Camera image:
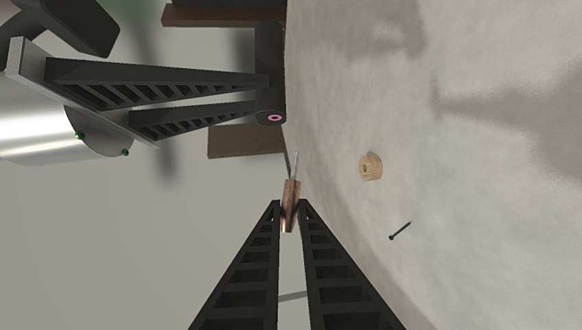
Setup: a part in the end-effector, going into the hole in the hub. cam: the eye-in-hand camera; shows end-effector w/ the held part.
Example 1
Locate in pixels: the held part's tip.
[297, 151]
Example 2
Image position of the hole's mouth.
[274, 117]
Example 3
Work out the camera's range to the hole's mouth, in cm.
14.4 cm
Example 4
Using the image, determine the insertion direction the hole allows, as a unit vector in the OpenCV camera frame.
[-0.04, -0.98, 0.21]
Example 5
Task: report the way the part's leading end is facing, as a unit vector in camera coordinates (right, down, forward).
[0.14, -0.97, 0.22]
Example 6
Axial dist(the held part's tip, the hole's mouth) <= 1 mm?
No
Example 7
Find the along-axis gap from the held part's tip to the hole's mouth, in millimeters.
22.0 mm
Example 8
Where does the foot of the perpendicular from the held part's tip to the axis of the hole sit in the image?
[275, 152]
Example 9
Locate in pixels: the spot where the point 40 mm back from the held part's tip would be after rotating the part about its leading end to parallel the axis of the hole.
[300, 220]
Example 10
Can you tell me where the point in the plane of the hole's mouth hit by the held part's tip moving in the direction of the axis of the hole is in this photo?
[295, 116]
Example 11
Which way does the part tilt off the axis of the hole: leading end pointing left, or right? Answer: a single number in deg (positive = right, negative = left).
10
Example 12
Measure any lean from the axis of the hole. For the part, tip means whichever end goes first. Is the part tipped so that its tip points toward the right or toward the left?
Its tip points toward the right.
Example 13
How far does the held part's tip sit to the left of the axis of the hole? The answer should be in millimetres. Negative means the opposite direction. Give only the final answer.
-12.9
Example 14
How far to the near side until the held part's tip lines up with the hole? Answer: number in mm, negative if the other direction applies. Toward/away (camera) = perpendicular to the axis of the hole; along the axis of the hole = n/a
-0.4
